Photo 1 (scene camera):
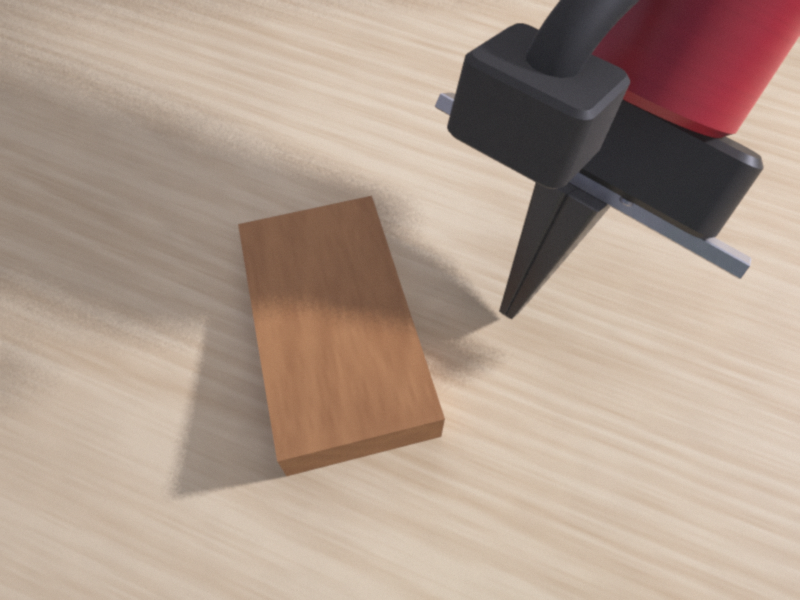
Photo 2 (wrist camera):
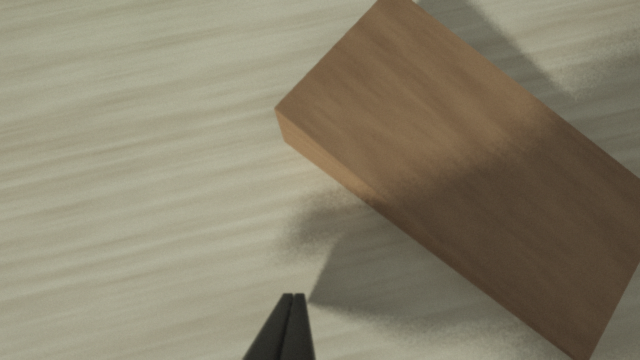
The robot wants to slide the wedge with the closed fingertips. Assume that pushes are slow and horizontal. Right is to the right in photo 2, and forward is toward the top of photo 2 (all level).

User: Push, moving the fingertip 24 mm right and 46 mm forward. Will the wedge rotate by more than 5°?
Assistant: Yes.

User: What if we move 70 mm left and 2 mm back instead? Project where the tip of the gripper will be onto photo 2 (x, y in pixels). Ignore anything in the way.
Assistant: (48, 315)
